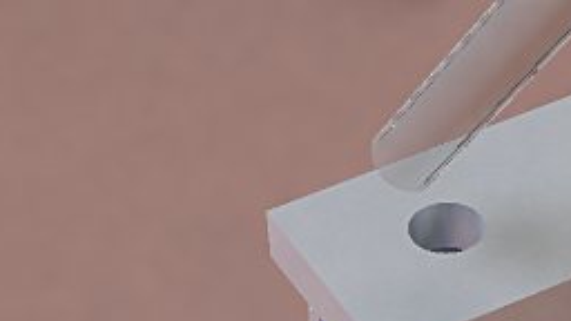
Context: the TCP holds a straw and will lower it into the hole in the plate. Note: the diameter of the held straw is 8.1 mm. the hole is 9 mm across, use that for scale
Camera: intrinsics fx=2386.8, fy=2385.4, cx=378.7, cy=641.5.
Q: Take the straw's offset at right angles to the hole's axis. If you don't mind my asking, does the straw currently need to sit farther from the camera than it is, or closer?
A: farther
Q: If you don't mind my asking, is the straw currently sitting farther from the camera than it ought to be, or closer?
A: closer
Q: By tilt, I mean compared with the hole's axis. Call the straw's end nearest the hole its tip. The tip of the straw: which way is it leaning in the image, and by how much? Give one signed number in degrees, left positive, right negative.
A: 29°
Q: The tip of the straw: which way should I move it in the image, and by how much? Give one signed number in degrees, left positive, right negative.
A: -29°
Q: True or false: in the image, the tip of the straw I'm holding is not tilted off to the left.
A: False
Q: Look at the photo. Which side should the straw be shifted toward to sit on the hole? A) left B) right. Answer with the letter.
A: B
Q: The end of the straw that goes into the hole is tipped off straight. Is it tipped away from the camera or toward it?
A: away
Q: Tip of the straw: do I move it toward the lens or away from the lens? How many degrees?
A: Toward the lens, 17°
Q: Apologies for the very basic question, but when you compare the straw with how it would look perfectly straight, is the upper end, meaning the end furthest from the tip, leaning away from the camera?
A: No
